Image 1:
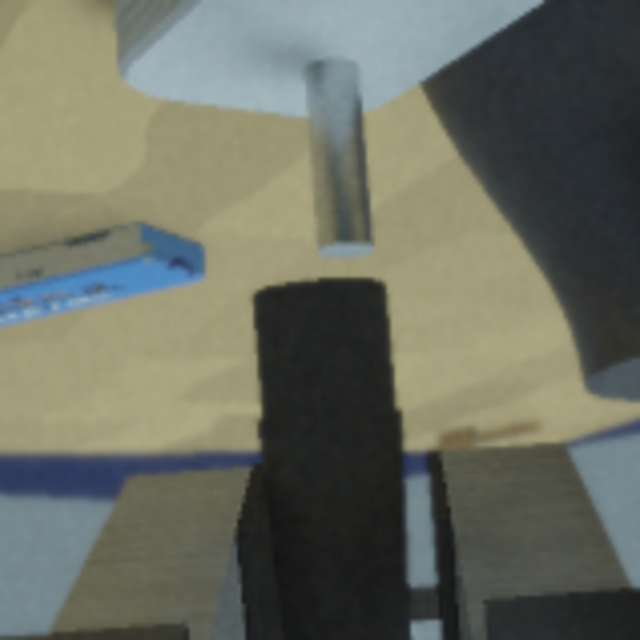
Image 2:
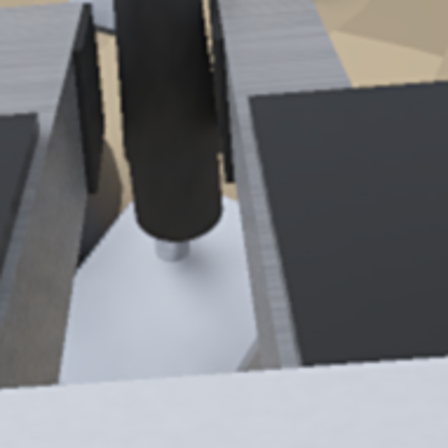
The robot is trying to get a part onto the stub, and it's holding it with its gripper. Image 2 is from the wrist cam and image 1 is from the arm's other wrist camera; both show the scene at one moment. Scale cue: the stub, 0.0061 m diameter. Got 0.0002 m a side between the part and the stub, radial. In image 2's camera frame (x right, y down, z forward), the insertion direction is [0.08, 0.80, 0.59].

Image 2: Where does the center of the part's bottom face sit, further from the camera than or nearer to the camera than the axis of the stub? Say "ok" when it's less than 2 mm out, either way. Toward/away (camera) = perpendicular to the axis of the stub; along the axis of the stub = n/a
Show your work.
Image 2: leading end at x=179, y=212, stub at x=163, y=163
Image 1: leading end at x=319, y=288, stub at x=345, y=250
Let g be the gap along the axis, d the offset away from image 2's camera, and s the offset to the right in image 2
s ≈ 1.7 mm
In image 2 it looks -7.2 mm out along the axis: 0.7 g + 0.72 d = -7.2
In image 1 it looks 3.4 mm out along the axis: 0.96 g + 0.26 d + 0.02 s = 3.4
Solving: g = 8.4 mm, d = -18.2 mm
Answer: Nearer
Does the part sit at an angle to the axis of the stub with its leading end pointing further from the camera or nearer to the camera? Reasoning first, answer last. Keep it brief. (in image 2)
If it were straight, the part would be seen about 42° from end-on
It's seen about 48° from end-on
Its rear end leans 48 - 42 = 6° further from the camera, so its leading end points nearer to the camera
Answer: Nearer
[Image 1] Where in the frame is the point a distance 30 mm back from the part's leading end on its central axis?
x=344, y=600
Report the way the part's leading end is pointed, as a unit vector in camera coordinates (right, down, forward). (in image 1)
[-0.08, -0.99, 0.07]
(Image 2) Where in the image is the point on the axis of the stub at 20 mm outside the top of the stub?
x=152, y=71
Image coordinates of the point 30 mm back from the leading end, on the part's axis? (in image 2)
x=161, y=41
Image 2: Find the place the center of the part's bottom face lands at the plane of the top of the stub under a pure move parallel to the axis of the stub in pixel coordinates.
x=183, y=251
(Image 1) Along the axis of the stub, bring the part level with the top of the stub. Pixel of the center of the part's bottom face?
x=312, y=203
